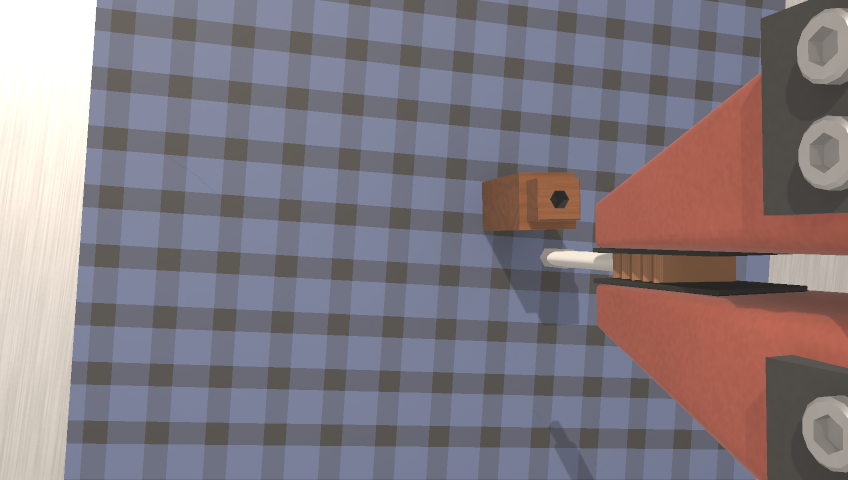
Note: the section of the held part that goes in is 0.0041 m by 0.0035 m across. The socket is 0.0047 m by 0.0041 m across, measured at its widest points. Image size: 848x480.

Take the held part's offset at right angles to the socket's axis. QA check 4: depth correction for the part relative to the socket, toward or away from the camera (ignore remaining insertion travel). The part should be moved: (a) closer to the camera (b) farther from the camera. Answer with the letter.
b
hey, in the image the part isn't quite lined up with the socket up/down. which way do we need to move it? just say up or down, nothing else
up
